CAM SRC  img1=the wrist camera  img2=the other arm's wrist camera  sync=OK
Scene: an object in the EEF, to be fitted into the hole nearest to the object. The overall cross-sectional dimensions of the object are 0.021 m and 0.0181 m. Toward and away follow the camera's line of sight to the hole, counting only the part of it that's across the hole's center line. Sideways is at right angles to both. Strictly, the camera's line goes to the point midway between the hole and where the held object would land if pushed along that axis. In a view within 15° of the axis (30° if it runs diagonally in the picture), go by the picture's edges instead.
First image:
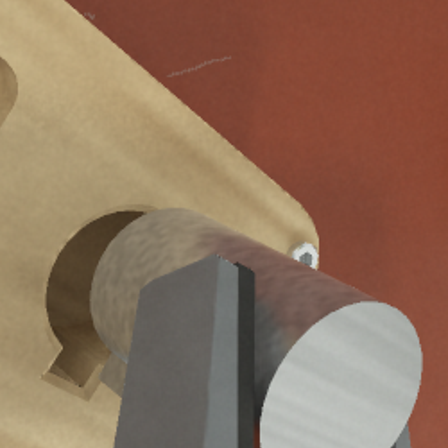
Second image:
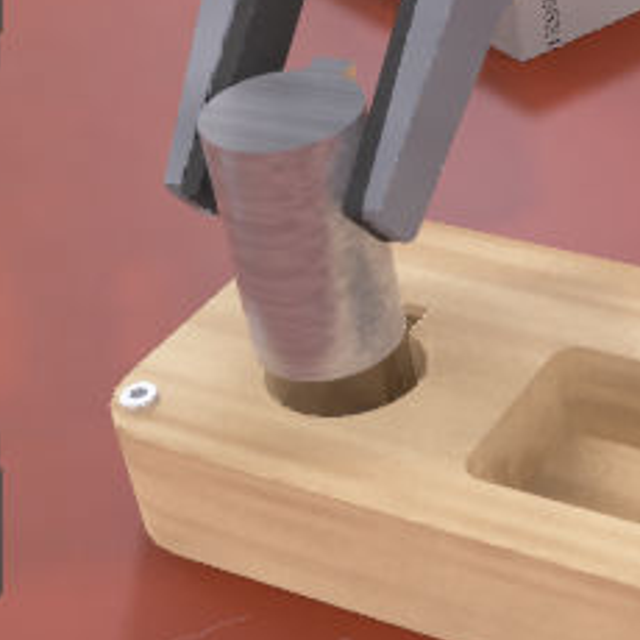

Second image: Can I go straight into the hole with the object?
Not yet. Twist the object 5° clockwise, as seen from its rear end. Move the object 1.6 mm right and 2.3 mm away from the camera. Then guide it straight in.
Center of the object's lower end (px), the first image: (166, 288)
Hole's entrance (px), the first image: (126, 292)
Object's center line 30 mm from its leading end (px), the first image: (342, 399)
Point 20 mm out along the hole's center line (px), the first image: (223, 357)
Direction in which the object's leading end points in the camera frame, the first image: [-0.60, -0.38, 0.70]
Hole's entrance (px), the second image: (349, 362)
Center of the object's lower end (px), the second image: (329, 333)
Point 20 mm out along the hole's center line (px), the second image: (320, 225)
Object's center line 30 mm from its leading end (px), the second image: (282, 112)
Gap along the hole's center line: 6.5 mm
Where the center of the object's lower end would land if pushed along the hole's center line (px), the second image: (338, 376)
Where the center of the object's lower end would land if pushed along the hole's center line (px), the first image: (137, 270)
